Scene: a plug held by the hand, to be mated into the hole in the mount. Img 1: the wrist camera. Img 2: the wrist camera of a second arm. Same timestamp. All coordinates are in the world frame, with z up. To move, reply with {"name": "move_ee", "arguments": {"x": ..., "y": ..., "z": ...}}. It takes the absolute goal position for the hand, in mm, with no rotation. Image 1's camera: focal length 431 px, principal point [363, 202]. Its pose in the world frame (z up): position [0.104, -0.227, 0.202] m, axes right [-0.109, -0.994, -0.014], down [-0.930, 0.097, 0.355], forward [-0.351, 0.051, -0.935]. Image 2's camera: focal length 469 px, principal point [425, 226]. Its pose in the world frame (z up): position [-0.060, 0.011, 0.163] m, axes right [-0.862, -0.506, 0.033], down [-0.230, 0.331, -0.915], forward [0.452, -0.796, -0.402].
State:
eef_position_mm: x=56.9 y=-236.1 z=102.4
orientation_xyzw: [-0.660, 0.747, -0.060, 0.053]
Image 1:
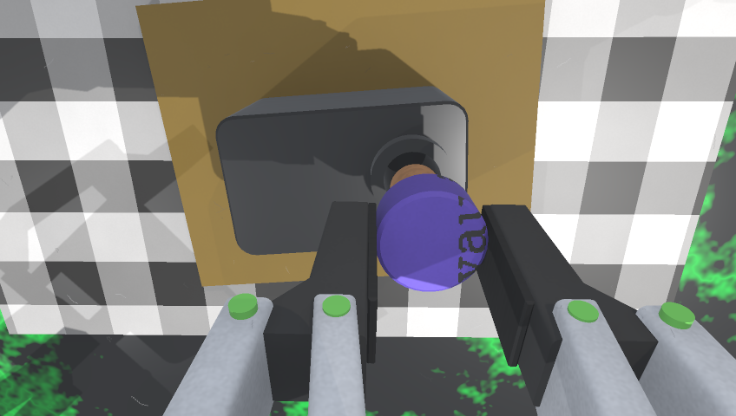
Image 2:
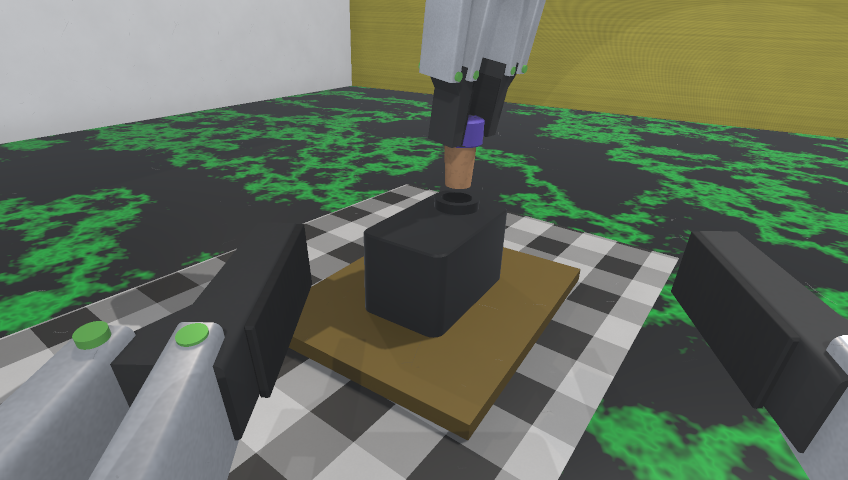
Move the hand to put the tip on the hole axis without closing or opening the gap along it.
{"name": "move_ee", "arguments": {"x": 57.0, "y": -236.1, "z": 102.4}}
